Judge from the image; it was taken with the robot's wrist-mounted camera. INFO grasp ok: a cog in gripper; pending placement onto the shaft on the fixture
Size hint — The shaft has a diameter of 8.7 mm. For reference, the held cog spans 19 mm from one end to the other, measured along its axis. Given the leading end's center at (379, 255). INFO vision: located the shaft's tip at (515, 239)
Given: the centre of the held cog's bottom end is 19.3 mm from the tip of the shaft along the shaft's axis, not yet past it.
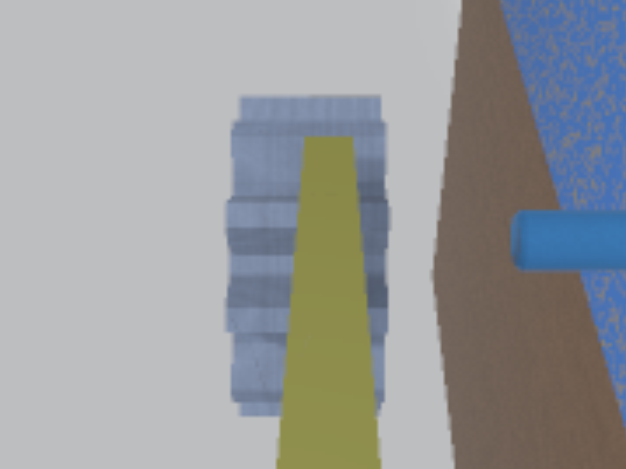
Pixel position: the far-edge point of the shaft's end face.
(510, 240)
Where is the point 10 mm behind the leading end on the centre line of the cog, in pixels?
(307, 255)
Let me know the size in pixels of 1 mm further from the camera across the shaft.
1.5
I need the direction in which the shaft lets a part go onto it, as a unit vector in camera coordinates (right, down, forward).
[1.00, 0.00, 0.00]
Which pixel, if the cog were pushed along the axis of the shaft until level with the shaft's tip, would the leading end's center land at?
(517, 255)
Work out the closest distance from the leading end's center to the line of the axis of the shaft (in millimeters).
2.7
